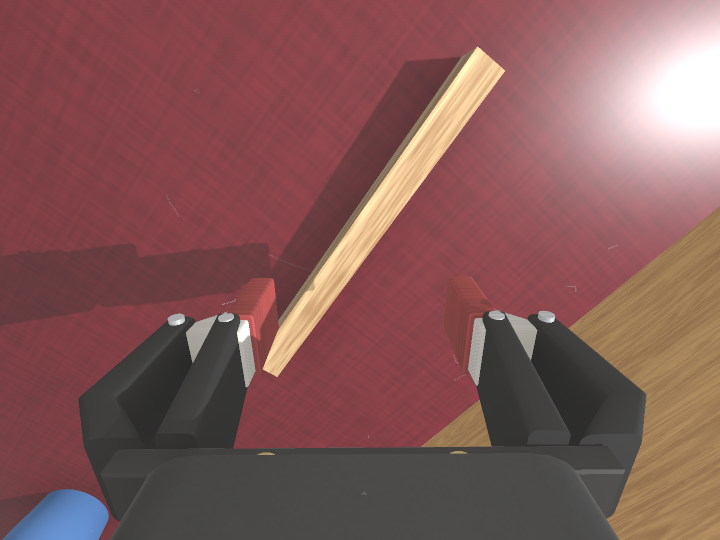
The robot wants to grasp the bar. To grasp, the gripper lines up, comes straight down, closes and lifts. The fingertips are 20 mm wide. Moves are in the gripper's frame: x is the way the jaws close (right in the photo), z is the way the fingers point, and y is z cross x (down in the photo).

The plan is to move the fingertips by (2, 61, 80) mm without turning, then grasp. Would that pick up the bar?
No.

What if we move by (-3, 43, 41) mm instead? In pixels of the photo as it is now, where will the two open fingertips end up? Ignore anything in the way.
(294, 338) and (417, 337)

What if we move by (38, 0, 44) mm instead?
(368, 263) and (499, 262)

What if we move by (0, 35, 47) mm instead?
(300, 320) and (421, 319)

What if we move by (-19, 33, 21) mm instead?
(254, 344) and (392, 343)

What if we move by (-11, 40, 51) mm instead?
(284, 325) and (401, 324)

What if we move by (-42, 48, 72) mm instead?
(242, 318) and (348, 317)

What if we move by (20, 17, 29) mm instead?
(332, 307) and (470, 306)
